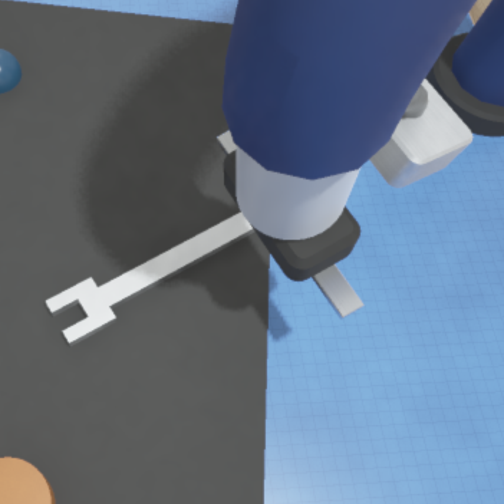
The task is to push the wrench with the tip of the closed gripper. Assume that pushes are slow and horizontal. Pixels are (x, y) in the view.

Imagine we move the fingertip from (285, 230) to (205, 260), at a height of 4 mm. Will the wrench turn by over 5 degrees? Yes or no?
No
